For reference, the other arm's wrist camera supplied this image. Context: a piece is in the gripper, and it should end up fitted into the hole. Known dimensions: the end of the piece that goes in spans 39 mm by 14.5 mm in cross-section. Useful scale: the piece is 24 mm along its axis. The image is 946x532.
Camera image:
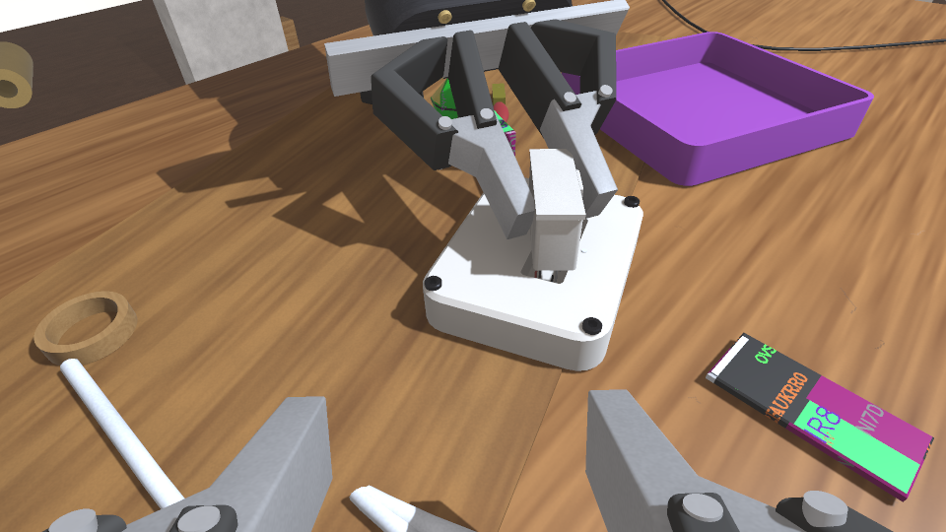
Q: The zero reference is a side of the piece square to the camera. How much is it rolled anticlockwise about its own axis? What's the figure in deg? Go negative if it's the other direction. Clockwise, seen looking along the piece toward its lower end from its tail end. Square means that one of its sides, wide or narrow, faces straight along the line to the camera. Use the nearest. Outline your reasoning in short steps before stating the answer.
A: Across its lower end, its midline runs from [530, 235] to [570, 235]
Square to the camera, that would run from [530, 233] to [570, 236]
So it's rolled about 8° anticlockwise
Answer: 8
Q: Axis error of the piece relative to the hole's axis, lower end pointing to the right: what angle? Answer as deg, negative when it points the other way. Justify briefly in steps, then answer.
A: Lower end at [550, 235]
20 mm back along its center line: [554, 188]
If it were straight, that would be at [554, 188]
The difference has a component of 0.0 px to the right
At about 2.98 px/mm, that's 0.0 / 2.98 = 0.0 mm
Its tail end leans asin(0.0 / 20) = 0° that way
Answer: 0
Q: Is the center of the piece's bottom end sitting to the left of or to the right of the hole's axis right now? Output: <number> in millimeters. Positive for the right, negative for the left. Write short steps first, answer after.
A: Lower end at [550, 235], hole at [556, 244]
Gap along the axis ≈ 3.7 mm
Pushed straight in, it lands at [549, 243]
Its miss has a component of 6.8 px to the left
Scale that way ≈ 2.75 px/mm
Offset = 6.8 / 2.75 = 2.5 mm
Answer: -2.5
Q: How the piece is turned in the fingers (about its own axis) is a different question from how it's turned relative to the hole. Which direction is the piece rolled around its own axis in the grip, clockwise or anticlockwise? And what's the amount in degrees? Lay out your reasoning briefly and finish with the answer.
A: Across its lower end, its midline runs from [530, 235] to [570, 235]
Square in the fingers, that would run from [532, 239] to [567, 230]
So it's rolled about 23° clockwise
Answer: 23° clockwise
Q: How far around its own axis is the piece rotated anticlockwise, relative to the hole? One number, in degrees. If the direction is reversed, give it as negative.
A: 21
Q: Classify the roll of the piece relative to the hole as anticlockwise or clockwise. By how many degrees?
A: 21° anticlockwise
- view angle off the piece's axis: 52°
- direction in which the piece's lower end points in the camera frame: [0.03, 0.75, 0.66]
